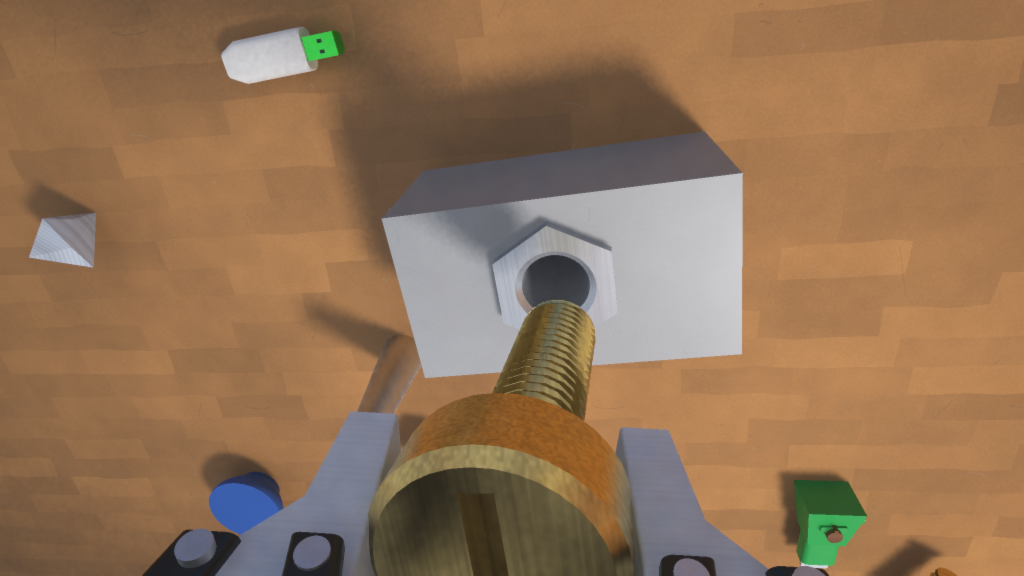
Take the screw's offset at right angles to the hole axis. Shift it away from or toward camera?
Away

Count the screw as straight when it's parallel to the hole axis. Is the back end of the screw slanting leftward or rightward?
It slants leftward.

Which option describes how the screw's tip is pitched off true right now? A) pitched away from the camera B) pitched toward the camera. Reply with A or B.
A

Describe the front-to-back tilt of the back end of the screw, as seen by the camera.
Leaning toward the camera

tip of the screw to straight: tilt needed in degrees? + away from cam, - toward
-7°

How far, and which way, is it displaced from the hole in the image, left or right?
1.8 mm right
